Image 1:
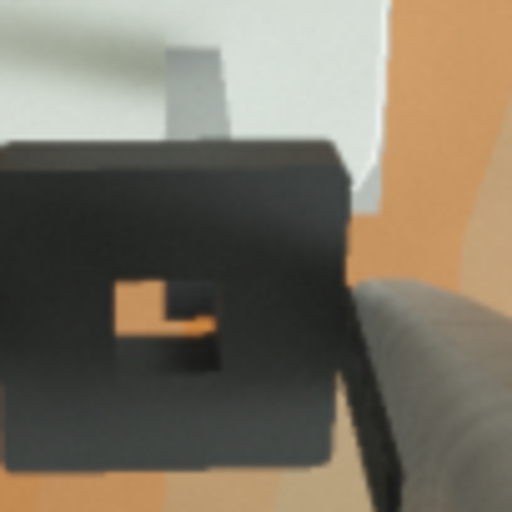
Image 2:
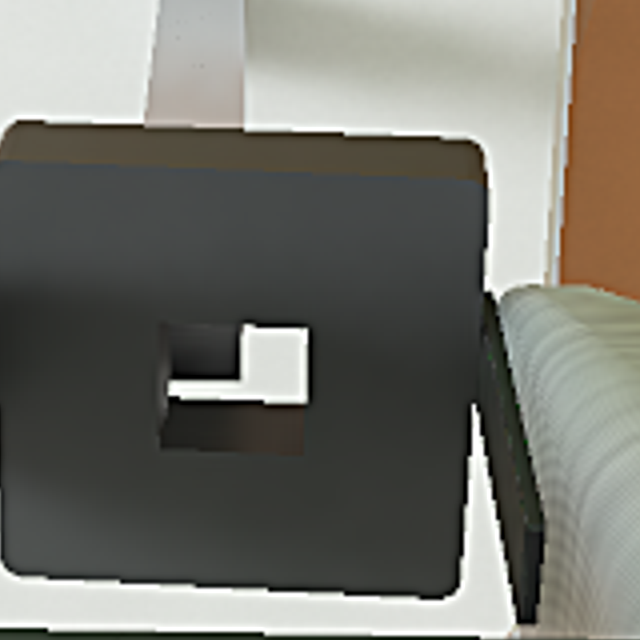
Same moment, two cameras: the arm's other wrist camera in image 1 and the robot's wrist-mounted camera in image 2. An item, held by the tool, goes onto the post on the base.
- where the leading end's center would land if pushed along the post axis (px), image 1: (165, 284)
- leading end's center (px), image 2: (238, 339)
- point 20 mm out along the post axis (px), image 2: (168, 559)
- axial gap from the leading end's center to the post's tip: 1 mm
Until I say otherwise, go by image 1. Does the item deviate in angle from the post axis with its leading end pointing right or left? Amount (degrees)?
left, 3°
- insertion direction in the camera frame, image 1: [0.02, -0.36, 0.93]
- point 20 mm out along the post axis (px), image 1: (213, 461)
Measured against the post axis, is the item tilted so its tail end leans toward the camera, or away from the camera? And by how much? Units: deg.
0°
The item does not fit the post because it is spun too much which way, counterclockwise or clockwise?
clockwise
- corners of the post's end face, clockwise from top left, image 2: (123, 280), (241, 279), (242, 381), (127, 382)
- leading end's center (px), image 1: (165, 290)
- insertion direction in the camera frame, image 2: [0.01, -0.44, 0.90]
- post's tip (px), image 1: (204, 283)
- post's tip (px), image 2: (183, 331)
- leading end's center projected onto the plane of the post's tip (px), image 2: (238, 331)
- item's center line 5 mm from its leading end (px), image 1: (168, 327)
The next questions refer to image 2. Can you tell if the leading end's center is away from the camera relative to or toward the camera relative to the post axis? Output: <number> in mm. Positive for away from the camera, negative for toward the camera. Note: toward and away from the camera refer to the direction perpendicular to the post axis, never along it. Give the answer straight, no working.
0
